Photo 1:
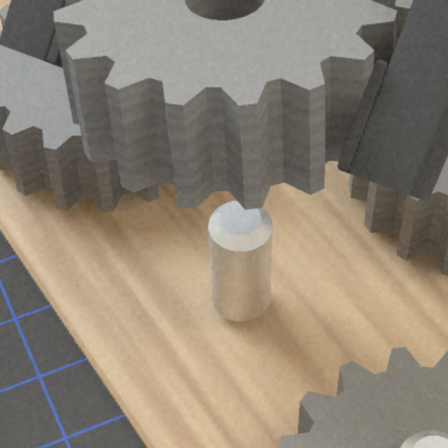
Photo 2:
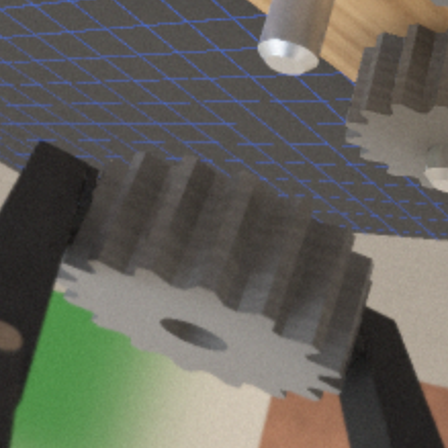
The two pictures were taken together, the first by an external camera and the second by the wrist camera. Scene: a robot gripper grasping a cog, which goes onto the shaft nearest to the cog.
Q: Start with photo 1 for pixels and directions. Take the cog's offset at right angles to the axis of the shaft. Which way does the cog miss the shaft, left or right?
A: left
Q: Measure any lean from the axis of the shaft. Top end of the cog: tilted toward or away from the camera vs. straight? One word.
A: away
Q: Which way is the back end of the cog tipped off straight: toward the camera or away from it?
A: The back end is tipped away from the camera.
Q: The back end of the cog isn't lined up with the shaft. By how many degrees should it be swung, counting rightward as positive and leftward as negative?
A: +3°
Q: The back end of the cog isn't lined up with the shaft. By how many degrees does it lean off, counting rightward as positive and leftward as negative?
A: -3°
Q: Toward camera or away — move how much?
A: 1 mm away from the camera.
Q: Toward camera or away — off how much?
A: 1 mm toward the camera.
